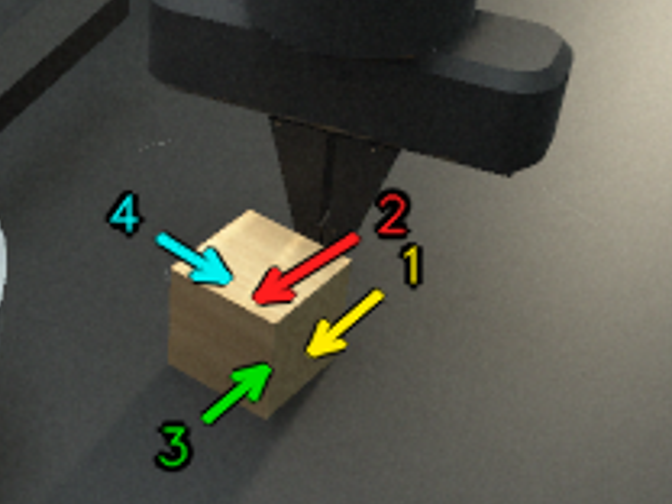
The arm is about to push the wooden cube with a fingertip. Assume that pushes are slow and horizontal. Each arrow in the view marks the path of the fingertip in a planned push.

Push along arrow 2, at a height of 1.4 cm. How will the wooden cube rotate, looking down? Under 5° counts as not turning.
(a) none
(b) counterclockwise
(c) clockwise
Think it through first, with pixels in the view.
The push goes from (353, 238) to (260, 297).
In the view, it goes mostly left.
The center of mass is at (257, 313). Projected to the push's height, it's at (255, 327).
The push's line passes above the center of mass.
Pushing left, above the center of mass, turns it counterclockwise.
Answer: b
